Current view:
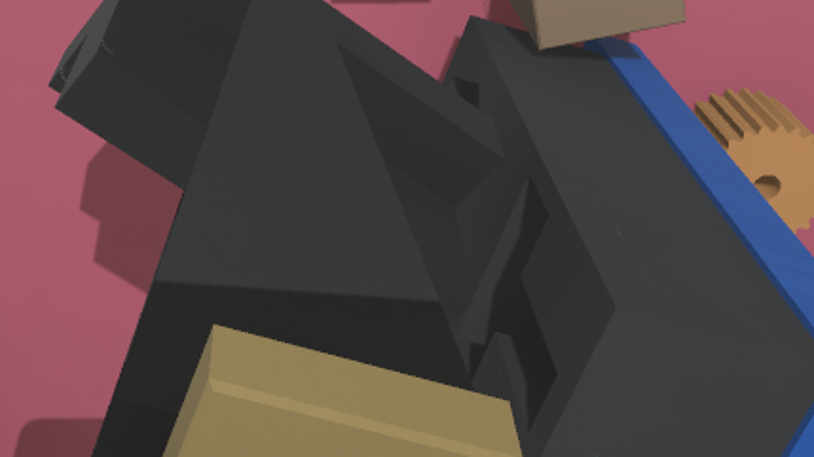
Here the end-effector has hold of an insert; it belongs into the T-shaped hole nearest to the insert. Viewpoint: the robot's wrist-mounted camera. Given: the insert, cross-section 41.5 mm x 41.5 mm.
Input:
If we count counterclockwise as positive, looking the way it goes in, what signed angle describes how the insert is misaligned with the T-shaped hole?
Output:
-4.8°
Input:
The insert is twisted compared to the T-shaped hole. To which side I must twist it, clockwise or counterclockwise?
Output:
Counterclockwise
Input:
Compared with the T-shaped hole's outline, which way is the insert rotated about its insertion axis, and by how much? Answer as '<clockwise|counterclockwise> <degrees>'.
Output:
clockwise 4.8
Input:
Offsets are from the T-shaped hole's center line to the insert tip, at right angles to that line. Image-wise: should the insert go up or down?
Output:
Down
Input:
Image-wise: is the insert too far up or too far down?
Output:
Too far up
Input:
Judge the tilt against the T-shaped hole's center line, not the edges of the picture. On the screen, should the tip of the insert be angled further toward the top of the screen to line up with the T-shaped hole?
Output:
Yes
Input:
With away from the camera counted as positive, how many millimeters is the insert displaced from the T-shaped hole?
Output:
3 mm
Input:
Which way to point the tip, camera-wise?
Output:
Toward the camera.
